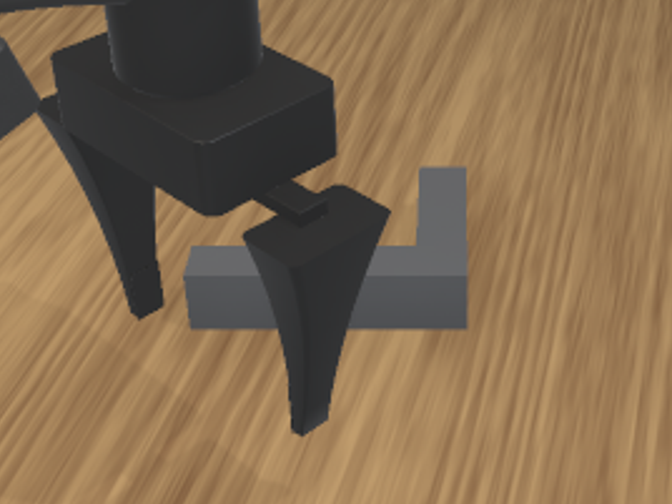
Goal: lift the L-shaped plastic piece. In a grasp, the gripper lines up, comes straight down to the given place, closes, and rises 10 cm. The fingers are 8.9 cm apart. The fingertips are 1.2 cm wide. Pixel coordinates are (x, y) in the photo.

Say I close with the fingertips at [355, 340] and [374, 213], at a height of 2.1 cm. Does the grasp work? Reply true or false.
true
